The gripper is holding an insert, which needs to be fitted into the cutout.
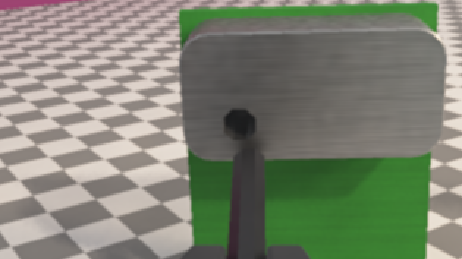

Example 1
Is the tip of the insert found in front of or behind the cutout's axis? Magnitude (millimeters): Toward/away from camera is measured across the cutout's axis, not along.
7.5 mm behind
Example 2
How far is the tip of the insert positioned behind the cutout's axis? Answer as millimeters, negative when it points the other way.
7.5
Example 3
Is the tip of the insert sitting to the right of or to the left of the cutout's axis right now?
right
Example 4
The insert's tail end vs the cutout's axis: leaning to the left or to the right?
right
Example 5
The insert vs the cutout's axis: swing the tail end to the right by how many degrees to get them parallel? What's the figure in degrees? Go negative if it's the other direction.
-1.6
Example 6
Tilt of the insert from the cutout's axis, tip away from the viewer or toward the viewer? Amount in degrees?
9.0° toward
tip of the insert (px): (249, 162)
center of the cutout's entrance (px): (239, 124)
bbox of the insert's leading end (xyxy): [233, 148, 264, 175]
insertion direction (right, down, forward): [0.02, -0.30, 0.95]
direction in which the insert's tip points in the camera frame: [0.01, -0.45, 0.89]
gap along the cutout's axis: 4.5 mm
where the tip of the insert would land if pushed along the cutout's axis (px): (249, 155)
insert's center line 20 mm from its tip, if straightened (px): (246, 197)
